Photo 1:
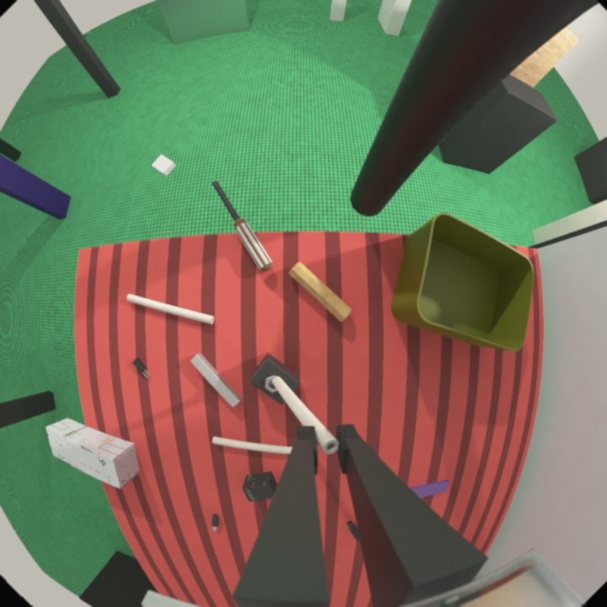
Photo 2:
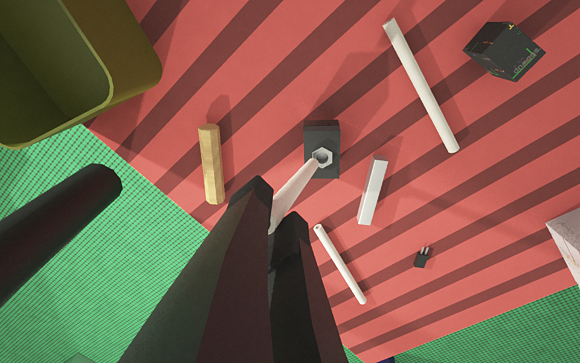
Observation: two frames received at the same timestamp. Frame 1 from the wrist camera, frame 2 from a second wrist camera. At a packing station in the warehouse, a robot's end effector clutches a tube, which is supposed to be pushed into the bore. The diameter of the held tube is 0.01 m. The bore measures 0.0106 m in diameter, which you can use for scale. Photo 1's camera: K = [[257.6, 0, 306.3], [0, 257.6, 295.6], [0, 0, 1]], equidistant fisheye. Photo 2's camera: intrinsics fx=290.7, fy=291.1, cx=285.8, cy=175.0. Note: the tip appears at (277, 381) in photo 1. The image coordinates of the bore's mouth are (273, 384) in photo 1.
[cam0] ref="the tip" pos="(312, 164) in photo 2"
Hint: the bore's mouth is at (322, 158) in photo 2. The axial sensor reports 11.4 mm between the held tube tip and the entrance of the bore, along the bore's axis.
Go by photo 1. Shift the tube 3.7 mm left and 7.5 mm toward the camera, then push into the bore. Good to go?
Not yet. That move goes the wrong way. Tilt the tube's tail end 12.6° left, pivoting on its tip. Move the tube 3.7 mm left and 7.5 mm away from the camera. Then guide it straight in.
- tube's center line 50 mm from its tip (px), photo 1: (289, 397)
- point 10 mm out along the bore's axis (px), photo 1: (273, 387)
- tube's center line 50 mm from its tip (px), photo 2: (302, 176)
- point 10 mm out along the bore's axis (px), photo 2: (322, 161)
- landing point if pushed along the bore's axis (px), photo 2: (312, 159)
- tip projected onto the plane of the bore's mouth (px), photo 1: (277, 378)

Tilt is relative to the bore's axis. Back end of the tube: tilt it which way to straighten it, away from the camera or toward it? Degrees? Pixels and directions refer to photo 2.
Away from the camera, 10.0°

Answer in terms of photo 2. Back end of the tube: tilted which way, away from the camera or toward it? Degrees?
Toward the camera, 10.0°
